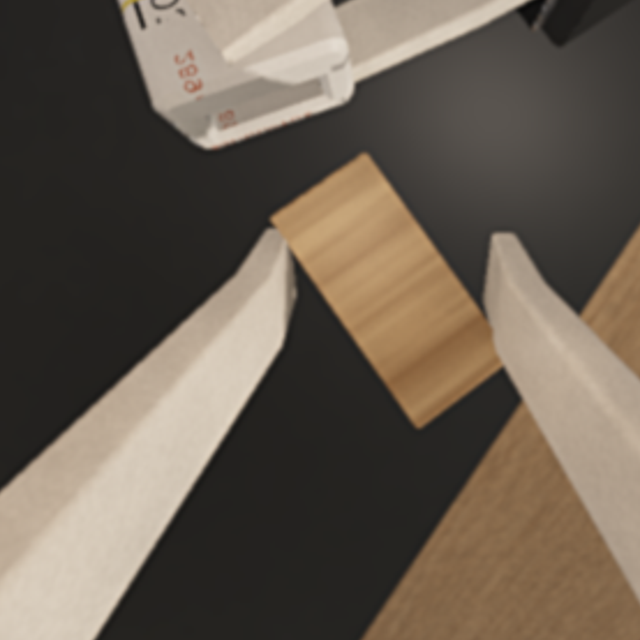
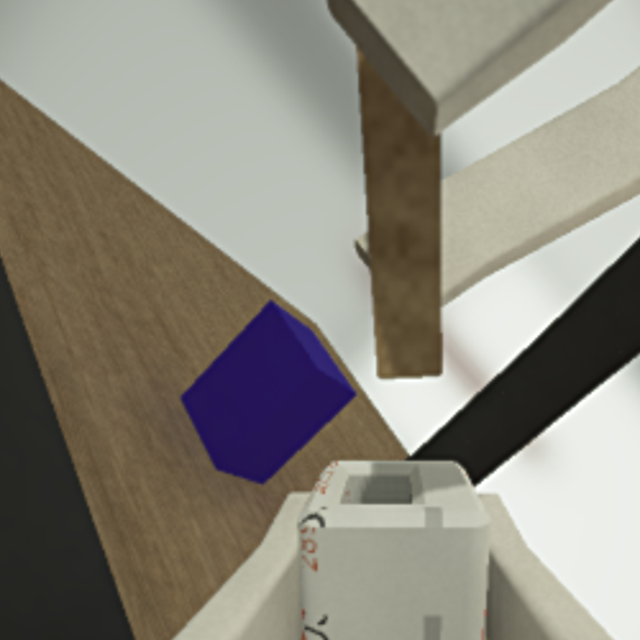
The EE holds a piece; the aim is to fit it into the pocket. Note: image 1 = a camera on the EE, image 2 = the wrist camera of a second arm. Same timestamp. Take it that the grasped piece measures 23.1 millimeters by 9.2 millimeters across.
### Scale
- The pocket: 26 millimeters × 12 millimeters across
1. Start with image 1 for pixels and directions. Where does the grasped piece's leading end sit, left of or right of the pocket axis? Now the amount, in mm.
right, 4.8 mm
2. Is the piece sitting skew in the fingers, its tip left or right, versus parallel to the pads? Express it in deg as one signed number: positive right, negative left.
-37
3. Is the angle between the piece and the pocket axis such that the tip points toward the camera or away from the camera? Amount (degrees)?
toward, 2°
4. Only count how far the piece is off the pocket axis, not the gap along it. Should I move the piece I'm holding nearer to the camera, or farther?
I should move it farther.
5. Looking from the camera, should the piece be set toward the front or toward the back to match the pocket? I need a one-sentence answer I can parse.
It should be set toward the back.
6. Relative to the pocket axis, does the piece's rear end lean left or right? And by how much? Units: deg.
right, 15°
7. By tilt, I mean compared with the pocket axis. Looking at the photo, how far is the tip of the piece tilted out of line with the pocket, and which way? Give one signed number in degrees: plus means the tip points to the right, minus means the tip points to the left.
-15°
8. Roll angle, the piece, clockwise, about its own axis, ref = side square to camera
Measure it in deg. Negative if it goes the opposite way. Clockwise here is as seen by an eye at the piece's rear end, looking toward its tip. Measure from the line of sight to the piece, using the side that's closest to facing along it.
1
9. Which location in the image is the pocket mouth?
(268, 110)
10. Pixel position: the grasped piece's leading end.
(320, 188)
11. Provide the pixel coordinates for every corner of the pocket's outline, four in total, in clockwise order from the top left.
(202, 120), (320, 79), (326, 101), (221, 139)
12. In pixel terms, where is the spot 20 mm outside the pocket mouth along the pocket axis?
(297, 193)
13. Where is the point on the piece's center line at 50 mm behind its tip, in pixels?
(461, 387)
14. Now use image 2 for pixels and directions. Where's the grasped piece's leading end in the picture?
(407, 355)
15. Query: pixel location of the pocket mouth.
(377, 481)
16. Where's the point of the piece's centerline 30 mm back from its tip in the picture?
(399, 130)
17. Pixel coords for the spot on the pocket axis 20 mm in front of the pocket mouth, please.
(376, 365)
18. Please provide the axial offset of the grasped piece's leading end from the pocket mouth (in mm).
21.8 mm
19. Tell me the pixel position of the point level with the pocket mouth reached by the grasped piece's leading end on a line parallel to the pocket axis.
(406, 488)
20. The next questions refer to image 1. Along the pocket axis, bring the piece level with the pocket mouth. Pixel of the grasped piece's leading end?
(285, 93)
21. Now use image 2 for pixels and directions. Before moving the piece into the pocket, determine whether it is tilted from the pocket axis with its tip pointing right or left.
right
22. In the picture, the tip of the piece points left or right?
right
